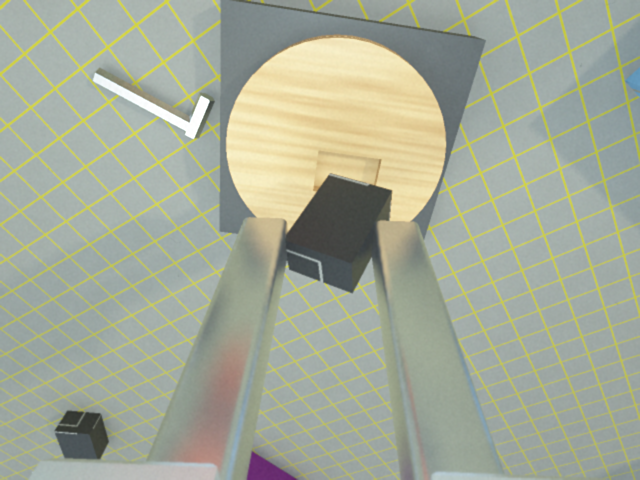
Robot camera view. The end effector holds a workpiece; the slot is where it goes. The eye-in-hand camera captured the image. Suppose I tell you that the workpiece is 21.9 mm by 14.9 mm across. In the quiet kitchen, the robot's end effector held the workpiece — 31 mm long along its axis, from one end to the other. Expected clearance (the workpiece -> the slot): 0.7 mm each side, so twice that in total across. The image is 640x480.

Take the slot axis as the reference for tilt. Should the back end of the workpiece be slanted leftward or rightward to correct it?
It should be slanted rightward.

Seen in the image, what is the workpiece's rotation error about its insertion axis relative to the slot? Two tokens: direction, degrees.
anticlockwise 7

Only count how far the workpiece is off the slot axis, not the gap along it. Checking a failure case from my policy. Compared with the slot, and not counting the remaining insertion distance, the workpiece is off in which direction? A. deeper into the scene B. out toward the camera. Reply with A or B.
A

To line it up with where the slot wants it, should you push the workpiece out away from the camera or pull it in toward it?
Pull in

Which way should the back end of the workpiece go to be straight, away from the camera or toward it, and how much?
Toward the camera, 17 degrees.

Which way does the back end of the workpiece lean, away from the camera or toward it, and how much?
Away from the camera, 17 degrees.

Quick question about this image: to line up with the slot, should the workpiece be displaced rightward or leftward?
It should be displaced leftward.

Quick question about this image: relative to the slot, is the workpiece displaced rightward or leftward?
It's displaced rightward.

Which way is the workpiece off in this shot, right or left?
It's off to the right.
